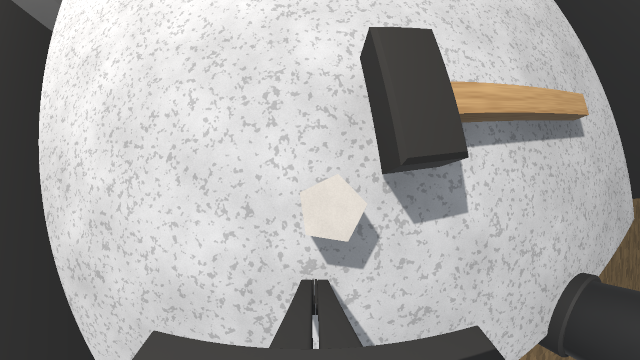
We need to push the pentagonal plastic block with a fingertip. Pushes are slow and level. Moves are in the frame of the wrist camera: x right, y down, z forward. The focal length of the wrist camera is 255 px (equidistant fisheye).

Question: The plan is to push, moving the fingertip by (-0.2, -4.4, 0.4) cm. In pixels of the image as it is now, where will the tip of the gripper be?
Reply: (310, 211)

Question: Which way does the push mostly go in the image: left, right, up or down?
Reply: up

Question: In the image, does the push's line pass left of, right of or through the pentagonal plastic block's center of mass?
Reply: Left of it

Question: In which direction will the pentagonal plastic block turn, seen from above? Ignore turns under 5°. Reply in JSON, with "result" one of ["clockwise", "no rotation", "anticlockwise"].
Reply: {"result": "clockwise"}
